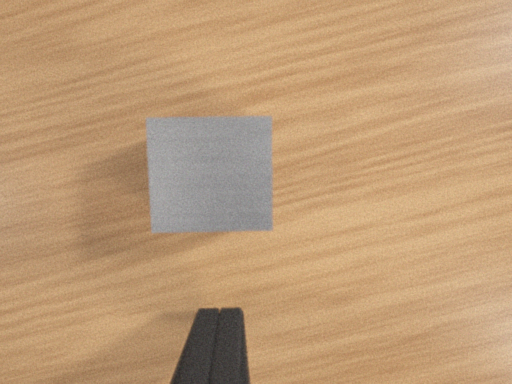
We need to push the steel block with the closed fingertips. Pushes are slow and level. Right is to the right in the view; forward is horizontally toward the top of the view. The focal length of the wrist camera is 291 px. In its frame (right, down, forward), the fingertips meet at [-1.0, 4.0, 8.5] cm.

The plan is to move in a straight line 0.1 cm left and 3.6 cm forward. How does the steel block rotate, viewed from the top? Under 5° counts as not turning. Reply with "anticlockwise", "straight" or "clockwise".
straight
